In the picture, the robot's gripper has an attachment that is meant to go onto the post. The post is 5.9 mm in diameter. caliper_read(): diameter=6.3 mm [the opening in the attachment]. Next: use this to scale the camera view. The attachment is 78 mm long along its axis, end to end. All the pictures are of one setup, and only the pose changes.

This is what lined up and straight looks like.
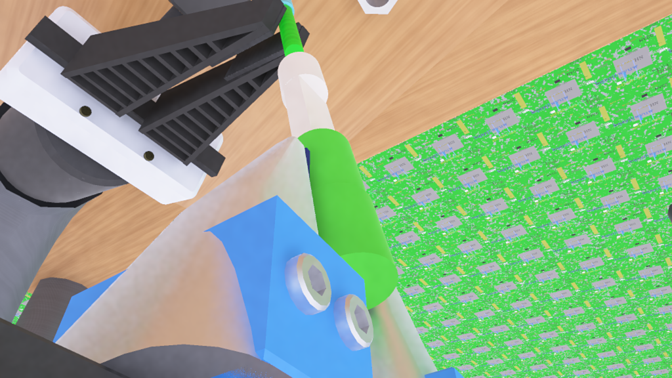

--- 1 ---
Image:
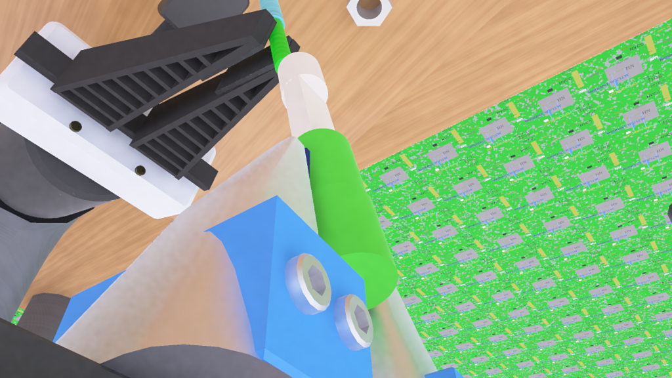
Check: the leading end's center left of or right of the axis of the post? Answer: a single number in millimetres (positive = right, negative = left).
3.7
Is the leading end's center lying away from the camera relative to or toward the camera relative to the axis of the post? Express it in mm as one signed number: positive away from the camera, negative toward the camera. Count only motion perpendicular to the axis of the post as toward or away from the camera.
-2.0
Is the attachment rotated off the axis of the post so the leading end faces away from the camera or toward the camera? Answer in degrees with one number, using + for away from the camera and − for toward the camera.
-1
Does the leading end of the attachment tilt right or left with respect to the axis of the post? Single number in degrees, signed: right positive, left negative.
1
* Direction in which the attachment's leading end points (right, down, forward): [-0.17, -0.62, 0.77]

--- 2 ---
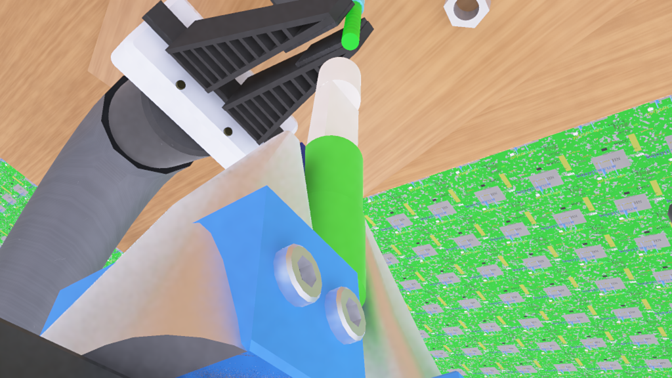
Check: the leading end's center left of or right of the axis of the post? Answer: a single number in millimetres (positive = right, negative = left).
-1.7
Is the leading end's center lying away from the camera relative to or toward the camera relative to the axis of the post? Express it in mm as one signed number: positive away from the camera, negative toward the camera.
-0.2
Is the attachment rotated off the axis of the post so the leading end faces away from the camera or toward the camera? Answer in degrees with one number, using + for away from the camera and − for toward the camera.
-2
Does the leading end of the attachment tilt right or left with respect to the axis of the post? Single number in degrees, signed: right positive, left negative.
-1
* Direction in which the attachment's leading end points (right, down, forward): [0.05, -0.63, 0.78]

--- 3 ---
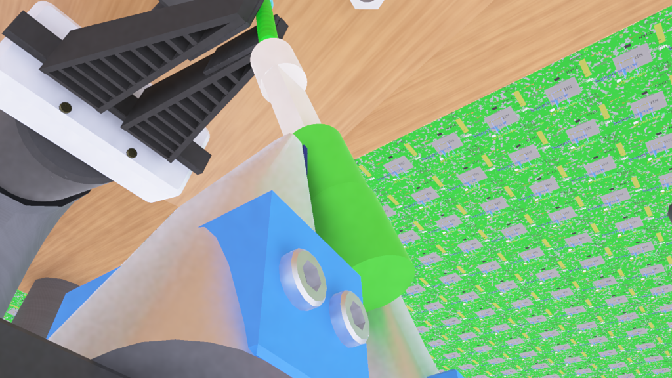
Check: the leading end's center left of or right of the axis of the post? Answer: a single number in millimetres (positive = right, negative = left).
0.3
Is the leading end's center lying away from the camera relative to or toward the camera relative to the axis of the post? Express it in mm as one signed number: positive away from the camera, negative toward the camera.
-1.2
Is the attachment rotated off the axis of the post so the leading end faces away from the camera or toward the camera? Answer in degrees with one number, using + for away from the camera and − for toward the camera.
-5
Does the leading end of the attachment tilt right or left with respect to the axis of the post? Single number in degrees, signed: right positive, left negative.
-8
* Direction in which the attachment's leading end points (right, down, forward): [-0.30, -0.66, 0.69]

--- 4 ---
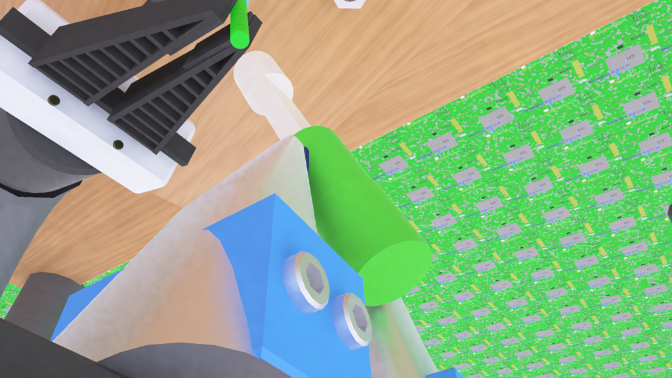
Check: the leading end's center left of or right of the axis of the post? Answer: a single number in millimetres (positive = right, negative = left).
3.7
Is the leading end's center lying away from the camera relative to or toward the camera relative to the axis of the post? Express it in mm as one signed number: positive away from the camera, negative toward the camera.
-1.1
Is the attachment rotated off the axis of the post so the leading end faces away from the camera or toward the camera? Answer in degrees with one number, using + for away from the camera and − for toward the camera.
-1
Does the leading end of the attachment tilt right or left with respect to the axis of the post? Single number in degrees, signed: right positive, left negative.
-14
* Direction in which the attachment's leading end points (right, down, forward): [-0.41, -0.59, 0.70]

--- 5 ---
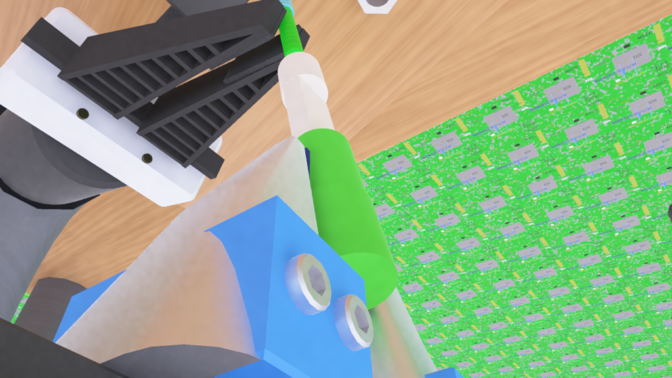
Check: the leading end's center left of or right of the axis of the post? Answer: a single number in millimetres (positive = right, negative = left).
0.1
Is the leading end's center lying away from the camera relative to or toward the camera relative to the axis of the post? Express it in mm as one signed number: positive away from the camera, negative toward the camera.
0.0
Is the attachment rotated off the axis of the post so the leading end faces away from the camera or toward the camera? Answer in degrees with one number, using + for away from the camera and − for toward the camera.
0
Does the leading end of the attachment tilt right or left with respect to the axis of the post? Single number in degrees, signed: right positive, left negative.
0
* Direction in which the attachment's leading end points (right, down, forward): [-0.17, -0.62, 0.77]

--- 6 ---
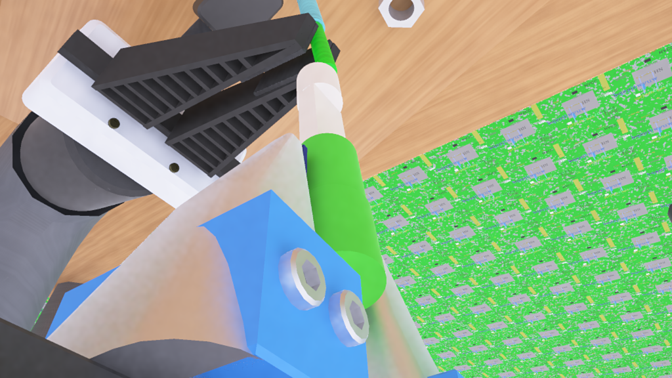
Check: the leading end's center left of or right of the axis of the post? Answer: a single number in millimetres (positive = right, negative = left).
-3.7
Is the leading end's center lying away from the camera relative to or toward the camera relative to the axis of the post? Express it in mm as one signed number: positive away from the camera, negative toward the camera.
-1.8
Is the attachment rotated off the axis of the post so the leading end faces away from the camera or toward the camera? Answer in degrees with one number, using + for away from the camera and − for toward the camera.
3
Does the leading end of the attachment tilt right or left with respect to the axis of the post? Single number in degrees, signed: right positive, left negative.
3
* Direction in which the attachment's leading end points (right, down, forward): [-0.08, -0.59, 0.80]

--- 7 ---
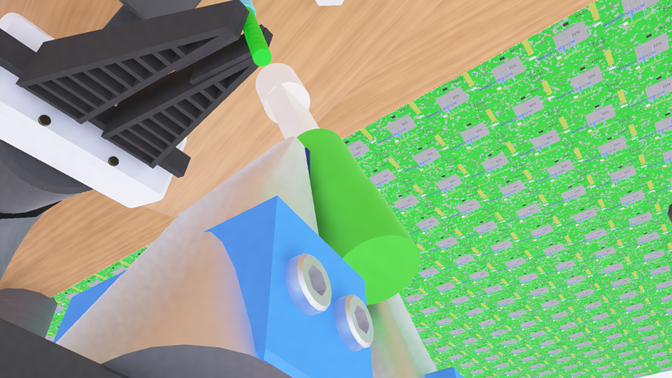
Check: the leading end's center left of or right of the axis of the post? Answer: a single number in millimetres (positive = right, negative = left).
1.2
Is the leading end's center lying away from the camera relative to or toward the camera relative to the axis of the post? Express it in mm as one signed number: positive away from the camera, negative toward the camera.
-0.4
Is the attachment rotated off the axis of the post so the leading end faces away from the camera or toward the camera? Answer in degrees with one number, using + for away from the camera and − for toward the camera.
5
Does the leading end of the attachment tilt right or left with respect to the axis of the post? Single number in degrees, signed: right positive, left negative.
-3
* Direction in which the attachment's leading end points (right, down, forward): [-0.30, -0.55, 0.78]
